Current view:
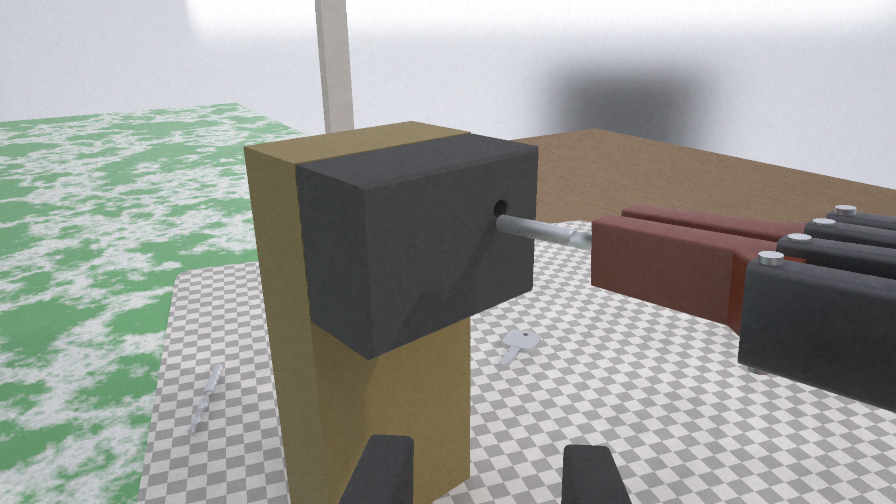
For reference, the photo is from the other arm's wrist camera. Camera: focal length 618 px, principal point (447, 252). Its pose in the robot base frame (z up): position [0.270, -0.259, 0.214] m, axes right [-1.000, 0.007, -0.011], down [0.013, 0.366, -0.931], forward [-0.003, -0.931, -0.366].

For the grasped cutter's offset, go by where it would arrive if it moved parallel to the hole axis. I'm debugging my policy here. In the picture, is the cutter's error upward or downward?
Downward
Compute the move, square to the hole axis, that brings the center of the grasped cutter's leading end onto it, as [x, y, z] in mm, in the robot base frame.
[-2.1, -1.8, 3.4]
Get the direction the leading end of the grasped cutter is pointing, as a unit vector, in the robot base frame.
[0.67, -0.74, -0.08]
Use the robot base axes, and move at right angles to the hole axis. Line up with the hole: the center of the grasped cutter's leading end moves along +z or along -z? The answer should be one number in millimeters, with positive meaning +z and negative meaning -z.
3.4
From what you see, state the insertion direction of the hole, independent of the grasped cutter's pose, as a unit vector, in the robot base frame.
[0.66, -0.76, 0.00]
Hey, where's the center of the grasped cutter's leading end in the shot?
(500, 222)
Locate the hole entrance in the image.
(501, 209)
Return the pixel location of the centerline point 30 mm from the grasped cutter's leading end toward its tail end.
(573, 238)
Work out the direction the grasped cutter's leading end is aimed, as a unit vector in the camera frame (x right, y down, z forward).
[-0.68, -0.19, 0.71]
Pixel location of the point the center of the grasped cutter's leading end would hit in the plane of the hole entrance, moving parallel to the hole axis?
(495, 221)
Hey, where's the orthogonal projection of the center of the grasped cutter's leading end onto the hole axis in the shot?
(506, 211)
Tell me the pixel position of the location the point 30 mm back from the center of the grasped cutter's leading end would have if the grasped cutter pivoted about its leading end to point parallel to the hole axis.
(571, 245)
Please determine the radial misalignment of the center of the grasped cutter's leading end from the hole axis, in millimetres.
4.4 mm
